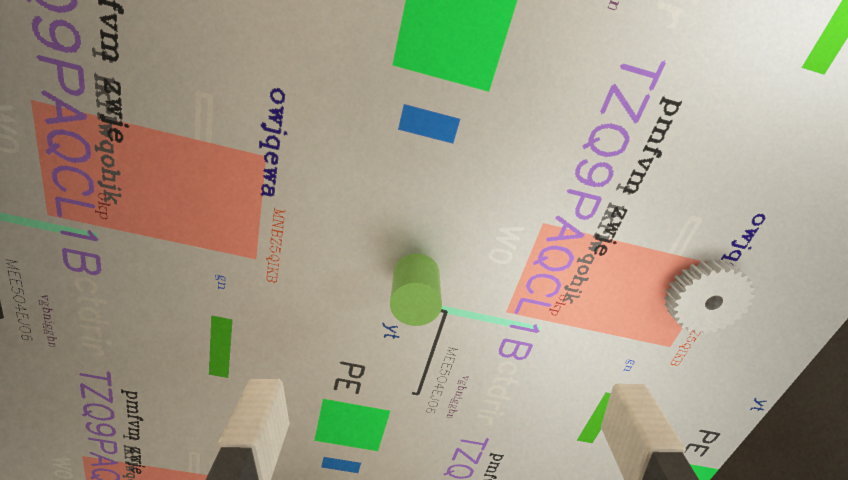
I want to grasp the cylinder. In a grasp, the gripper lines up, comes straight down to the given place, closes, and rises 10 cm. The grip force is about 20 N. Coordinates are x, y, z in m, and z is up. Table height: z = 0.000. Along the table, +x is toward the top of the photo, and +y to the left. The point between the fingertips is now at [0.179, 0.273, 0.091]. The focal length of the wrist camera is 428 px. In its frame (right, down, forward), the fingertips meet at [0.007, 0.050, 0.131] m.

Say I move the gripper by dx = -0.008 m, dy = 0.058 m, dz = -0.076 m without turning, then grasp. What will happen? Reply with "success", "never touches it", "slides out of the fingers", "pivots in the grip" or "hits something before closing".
hits something before closing

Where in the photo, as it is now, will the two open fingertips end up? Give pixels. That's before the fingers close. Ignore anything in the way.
[211, 288] and [419, 292]

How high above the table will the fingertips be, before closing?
0.015 m

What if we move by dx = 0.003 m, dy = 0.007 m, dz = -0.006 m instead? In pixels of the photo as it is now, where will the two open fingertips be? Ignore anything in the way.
[267, 380] and [576, 384]

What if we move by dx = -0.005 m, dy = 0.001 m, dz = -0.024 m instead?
[304, 361] and [575, 365]

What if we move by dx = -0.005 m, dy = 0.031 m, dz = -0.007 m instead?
[198, 398] and [500, 401]

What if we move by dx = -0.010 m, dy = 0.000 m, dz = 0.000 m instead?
[291, 425] and [600, 429]

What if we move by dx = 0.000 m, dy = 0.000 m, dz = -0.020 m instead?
[303, 356] and [583, 360]

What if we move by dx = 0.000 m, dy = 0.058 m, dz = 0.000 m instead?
[95, 403] and [417, 407]
